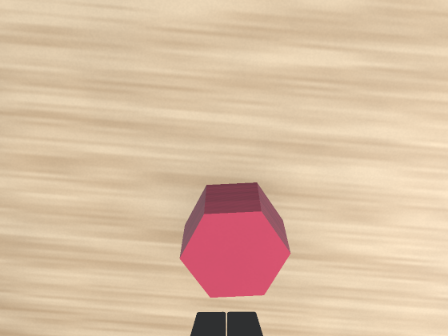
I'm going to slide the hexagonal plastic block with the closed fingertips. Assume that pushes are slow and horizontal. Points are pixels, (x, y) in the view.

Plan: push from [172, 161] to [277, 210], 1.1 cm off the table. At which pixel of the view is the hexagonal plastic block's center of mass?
[234, 238]

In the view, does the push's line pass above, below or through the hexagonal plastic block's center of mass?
Above it

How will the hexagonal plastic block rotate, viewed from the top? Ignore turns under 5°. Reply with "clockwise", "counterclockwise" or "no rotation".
clockwise
